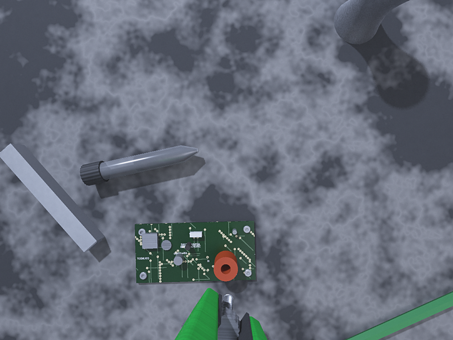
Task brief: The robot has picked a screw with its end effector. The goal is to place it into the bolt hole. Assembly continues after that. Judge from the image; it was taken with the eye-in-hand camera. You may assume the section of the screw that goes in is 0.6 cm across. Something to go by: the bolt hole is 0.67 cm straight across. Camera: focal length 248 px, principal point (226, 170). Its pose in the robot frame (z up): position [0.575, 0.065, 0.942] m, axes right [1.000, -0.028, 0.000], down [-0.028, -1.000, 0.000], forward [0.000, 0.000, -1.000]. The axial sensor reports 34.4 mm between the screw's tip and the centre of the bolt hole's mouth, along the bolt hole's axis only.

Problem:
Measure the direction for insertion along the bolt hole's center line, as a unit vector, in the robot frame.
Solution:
[0.00, 0.00, -1.00]
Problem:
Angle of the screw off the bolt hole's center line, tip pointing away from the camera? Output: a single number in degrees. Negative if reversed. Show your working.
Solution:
Tip at (228, 299)
20 mm back along its center line: (224, 325)
If it were straight, that would be at (228, 322)
The difference has a component of 3.5 px away from the camera
At about 2.21 px/mm, that's 3.5 / 2.21 = 1.6 mm
Its tail end leans asin(1.6 / 20) = 5° that way, so its tip points towards the camera
=> -5
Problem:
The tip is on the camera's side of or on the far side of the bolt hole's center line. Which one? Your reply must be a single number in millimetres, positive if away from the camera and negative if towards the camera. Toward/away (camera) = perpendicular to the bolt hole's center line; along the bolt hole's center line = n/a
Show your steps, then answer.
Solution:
Tip at (228, 299), bolt hole at (225, 269)
Gap along the axis ≈ 34.4 mm
Pushed straight in, it lands at (227, 272)
Its miss has a component of 3.4 px away from the camera
Scale that way ≈ 1.49 px/mm
Offset = 3.4 / 1.49 = 2.3 mm
=> +2.3
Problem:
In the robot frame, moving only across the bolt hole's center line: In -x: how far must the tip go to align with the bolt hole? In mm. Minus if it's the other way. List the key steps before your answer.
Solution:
Move right ≈ -1.4 mm, along [1.00, -0.02, 0.00]
Move away from the camera ≈ -2.3 mm, along [-0.02, -1.00, 0.00]
x: -1.4 × 1.0 + -2.3 × -0.02 = -1.4 mm
=> +1.4
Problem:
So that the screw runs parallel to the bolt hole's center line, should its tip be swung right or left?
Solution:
left
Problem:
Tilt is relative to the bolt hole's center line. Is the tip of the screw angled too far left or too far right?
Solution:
Too far right
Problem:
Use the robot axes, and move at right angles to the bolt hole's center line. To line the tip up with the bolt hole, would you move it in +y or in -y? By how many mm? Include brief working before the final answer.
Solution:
Move right ≈ -1.4 mm, along [1.00, -0.02, 0.00]
Move away from the camera ≈ -2.3 mm, along [-0.02, -1.00, 0.00]
y: -1.4 × -0.02 + -2.3 × -1.0 = 2.3 mm
=> +y, 2.3 mm
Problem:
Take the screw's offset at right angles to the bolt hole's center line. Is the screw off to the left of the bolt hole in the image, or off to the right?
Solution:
It's off to the right.
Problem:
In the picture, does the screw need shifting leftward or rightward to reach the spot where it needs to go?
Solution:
It needs shifting leftward.
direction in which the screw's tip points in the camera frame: [0.10, -0.08, 0.99]
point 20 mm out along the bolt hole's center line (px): (225, 282)
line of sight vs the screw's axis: 32°
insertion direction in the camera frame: [0.00, 0.00, 1.00]
